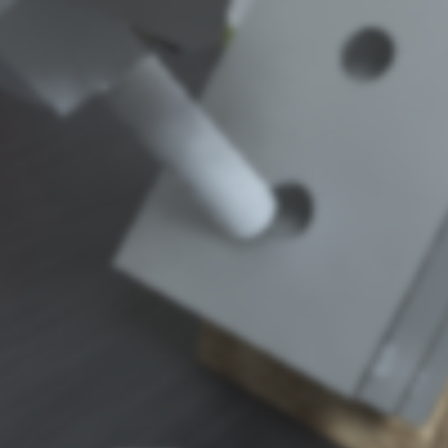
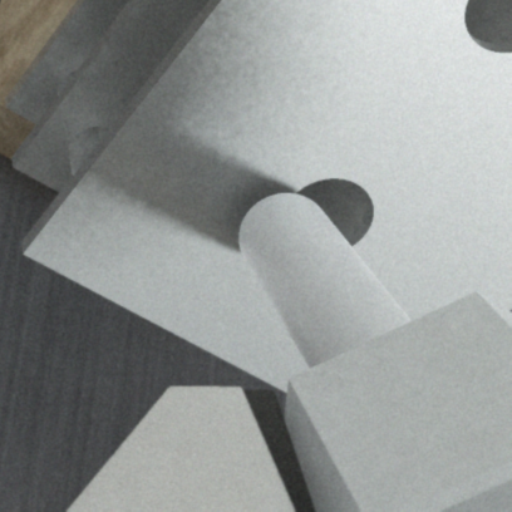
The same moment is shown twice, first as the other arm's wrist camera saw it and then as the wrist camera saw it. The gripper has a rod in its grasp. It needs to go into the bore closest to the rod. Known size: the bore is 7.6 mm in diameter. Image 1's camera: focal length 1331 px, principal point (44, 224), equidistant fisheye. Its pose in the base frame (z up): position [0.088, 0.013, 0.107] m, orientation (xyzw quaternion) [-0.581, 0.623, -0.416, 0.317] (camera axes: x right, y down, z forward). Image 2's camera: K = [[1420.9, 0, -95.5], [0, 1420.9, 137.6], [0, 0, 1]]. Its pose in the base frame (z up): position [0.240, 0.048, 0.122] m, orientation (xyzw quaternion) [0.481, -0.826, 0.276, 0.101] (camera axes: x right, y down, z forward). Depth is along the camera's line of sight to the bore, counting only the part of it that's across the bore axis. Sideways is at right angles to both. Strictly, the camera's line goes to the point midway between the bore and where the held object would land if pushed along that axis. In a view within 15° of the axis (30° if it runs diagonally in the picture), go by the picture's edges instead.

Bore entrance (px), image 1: (286, 211)
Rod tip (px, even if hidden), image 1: (249, 213)
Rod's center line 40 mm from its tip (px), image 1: (78, 24)
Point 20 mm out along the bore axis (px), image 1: (213, 160)
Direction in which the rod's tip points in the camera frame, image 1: [0.55, 0.48, 0.69]
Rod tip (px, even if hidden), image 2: (282, 233)
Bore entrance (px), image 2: (327, 217)
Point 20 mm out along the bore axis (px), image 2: (399, 368)
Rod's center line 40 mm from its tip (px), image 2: (453, 480)
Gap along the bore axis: 2.0 mm
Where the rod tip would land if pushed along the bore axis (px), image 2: (277, 220)
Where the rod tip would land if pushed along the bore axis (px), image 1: (256, 218)
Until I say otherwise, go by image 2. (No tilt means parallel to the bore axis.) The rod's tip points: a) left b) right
a
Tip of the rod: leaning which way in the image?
Left
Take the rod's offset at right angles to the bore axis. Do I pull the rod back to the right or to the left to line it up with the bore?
right
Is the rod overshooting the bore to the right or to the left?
left
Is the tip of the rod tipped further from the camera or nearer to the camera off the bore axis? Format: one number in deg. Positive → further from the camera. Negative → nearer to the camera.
12
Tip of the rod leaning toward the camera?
No
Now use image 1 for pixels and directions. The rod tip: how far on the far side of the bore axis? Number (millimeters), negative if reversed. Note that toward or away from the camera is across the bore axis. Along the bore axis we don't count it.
3.1
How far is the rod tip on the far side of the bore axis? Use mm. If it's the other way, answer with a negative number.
3.1
